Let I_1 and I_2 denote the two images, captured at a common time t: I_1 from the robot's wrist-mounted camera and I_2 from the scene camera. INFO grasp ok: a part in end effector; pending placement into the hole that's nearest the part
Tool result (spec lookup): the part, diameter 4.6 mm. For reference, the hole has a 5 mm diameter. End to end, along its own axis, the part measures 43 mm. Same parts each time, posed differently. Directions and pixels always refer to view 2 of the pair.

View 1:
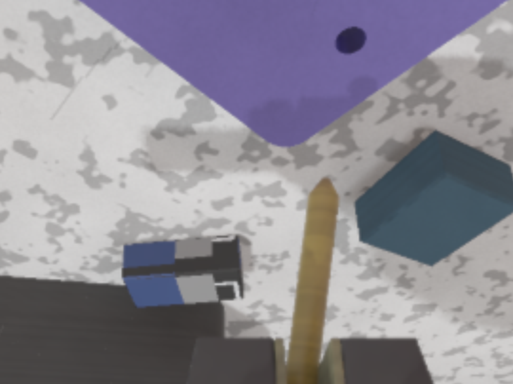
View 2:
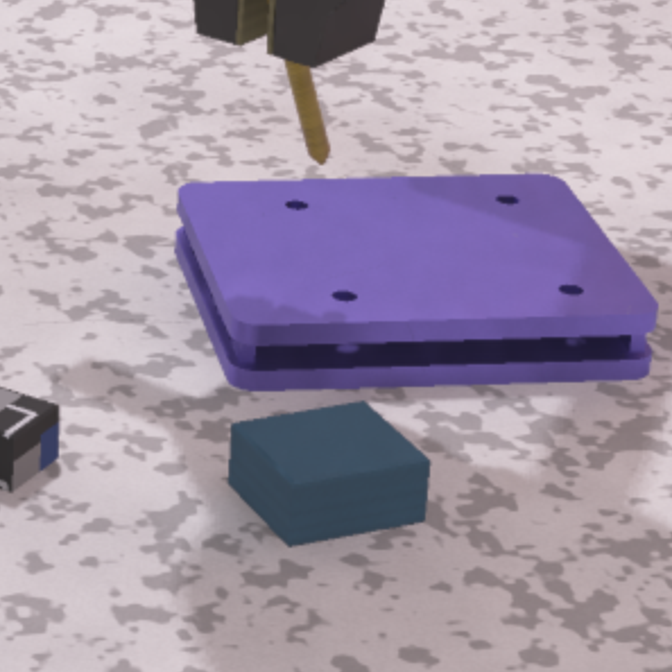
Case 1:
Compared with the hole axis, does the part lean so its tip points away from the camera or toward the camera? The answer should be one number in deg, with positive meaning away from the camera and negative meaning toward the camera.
9

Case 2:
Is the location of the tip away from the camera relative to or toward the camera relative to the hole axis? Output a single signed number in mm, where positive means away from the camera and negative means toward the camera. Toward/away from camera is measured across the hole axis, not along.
1.6
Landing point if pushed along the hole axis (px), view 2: (312, 290)
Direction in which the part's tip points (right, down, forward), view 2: [0.30, 0.82, 0.49]
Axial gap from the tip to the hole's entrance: 27.4 mm

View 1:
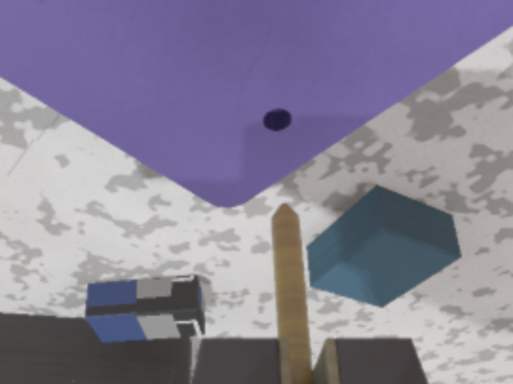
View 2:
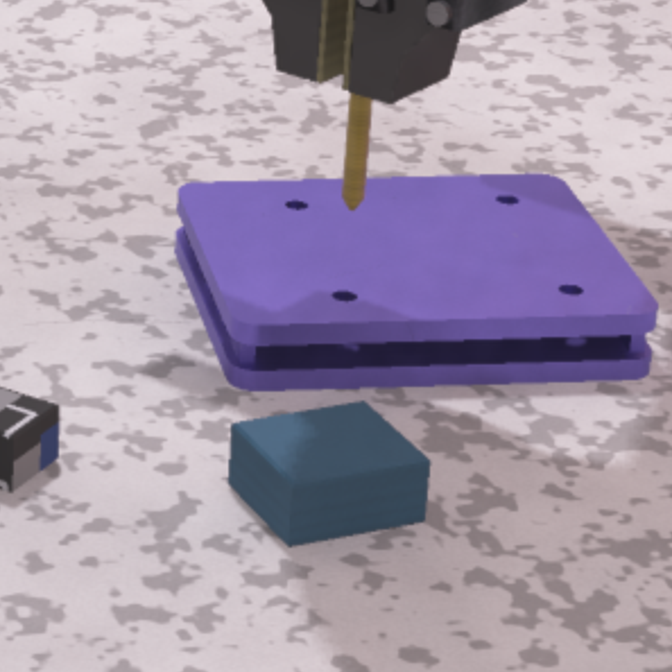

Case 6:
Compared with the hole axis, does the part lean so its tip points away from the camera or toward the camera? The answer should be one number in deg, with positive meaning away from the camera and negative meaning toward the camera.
0

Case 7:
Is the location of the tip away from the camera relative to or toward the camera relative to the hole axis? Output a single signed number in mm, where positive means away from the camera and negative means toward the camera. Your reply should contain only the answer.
0.2
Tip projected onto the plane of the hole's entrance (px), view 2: (345, 295)
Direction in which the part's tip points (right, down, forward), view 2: [0.00, 0.91, 0.42]
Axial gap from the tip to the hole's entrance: 18.6 mm

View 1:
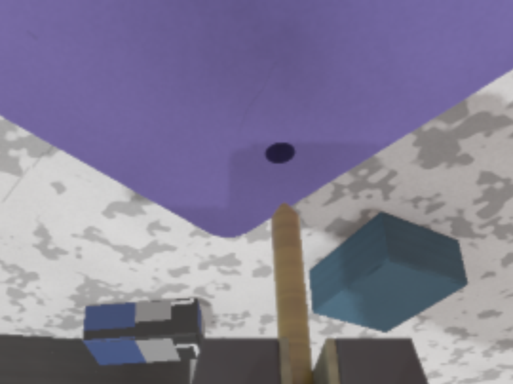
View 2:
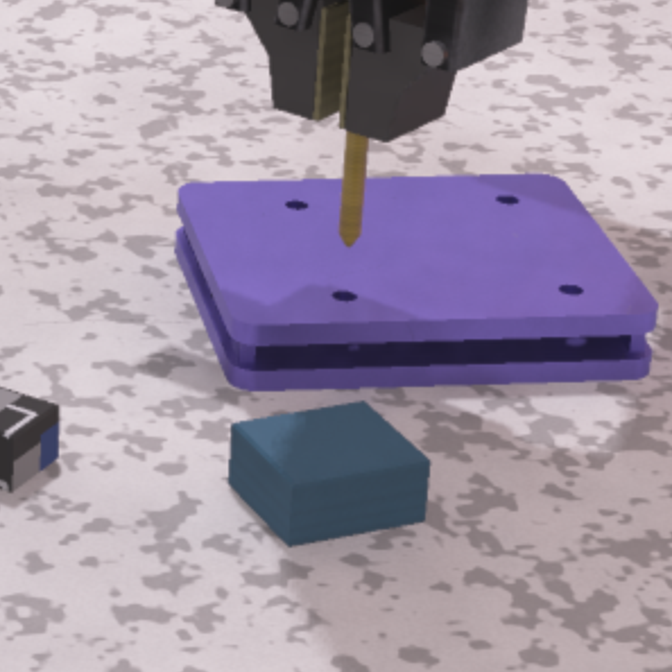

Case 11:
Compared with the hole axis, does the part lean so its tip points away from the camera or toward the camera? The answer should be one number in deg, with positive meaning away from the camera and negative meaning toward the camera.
0

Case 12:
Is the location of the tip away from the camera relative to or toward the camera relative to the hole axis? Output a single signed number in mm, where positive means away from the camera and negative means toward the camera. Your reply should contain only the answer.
0.0
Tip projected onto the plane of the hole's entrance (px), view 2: (344, 296)
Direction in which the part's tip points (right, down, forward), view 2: [0.00, 0.91, 0.42]
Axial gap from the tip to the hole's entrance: 10.9 mm
